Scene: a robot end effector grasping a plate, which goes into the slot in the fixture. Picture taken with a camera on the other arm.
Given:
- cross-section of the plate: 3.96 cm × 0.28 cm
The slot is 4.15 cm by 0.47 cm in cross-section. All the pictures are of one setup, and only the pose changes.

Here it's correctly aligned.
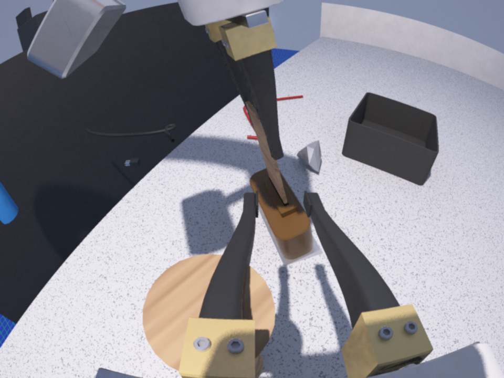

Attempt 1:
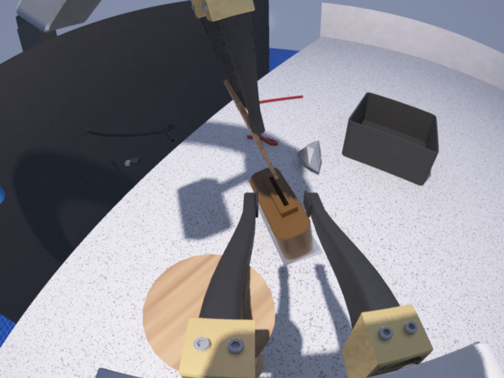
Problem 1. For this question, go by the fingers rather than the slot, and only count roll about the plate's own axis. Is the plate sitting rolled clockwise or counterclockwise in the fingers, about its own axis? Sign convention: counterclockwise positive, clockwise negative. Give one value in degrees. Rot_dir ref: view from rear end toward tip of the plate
-1.1
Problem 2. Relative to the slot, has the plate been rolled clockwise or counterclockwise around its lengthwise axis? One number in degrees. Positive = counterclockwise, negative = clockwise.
-0.6
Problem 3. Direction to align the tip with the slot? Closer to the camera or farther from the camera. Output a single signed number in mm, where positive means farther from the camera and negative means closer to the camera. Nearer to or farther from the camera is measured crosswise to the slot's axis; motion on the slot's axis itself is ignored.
-14

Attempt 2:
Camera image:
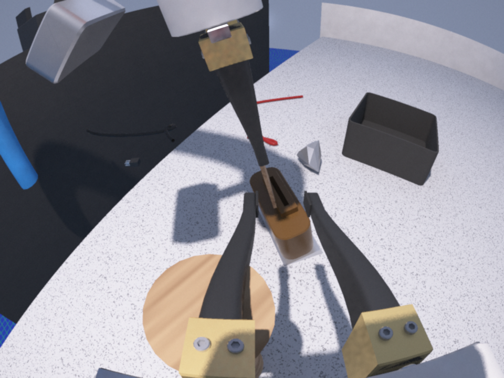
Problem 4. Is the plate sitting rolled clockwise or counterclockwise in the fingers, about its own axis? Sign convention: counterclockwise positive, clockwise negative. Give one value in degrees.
0.0
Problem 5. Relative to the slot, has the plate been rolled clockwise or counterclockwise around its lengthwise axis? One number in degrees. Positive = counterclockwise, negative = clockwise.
-10.3
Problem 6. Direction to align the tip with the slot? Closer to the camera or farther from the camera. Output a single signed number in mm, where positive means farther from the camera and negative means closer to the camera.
1

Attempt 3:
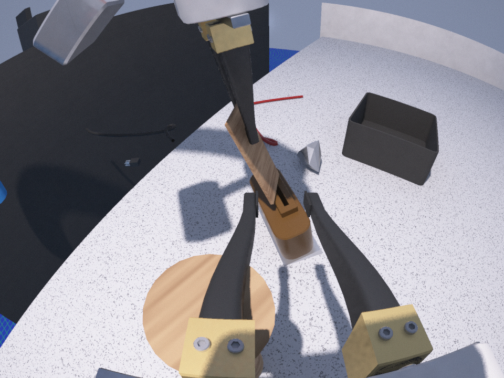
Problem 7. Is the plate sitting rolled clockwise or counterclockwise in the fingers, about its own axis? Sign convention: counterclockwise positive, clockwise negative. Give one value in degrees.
-27.3
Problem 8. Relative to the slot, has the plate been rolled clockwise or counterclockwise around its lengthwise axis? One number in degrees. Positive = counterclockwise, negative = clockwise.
-28.3
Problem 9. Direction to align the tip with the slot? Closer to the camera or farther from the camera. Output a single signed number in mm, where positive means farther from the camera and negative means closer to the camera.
0

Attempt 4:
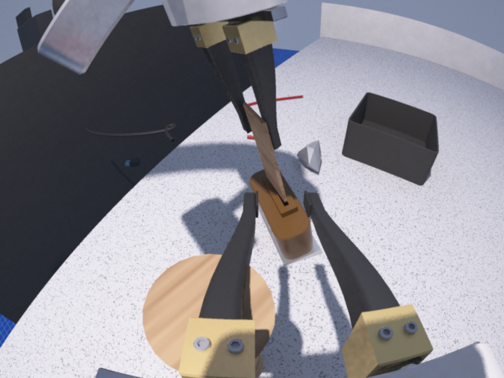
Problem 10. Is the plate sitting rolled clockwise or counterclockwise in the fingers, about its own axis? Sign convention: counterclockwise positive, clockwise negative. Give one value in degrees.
-12.5
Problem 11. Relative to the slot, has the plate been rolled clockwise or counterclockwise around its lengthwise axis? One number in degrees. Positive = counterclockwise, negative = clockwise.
4.0
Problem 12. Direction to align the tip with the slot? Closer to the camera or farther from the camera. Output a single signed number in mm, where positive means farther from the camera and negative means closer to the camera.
-3

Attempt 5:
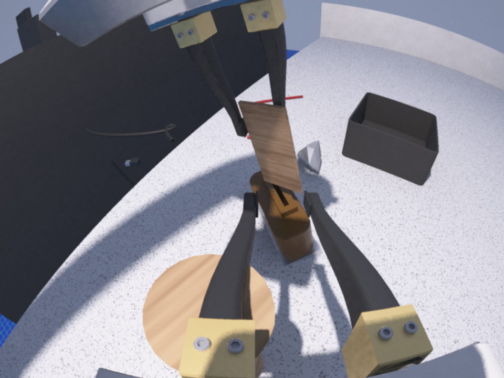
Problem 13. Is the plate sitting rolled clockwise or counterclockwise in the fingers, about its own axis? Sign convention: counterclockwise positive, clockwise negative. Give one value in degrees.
-17.7
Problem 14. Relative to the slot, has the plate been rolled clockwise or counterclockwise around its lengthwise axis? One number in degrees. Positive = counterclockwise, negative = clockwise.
35.0
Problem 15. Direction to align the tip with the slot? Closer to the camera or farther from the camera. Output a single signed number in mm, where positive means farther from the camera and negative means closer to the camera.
5

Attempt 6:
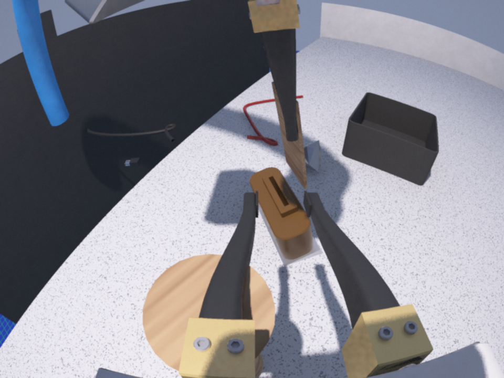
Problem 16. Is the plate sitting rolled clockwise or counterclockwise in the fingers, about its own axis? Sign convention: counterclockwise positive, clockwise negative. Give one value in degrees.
25.1
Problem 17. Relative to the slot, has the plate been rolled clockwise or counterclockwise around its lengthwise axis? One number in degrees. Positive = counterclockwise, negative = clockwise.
0.4
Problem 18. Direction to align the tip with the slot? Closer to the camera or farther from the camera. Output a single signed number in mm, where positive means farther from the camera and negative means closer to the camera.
-3

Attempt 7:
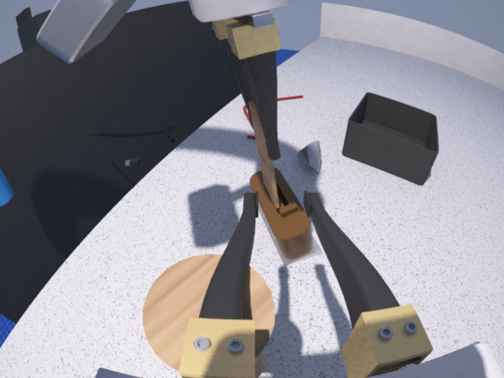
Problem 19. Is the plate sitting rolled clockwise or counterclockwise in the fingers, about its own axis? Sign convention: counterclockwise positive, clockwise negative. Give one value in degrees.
-0.3
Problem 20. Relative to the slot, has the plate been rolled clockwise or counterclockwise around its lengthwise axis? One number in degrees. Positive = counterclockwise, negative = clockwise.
-2.1
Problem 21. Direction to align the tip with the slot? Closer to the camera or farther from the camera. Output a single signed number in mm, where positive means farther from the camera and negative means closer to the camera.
4
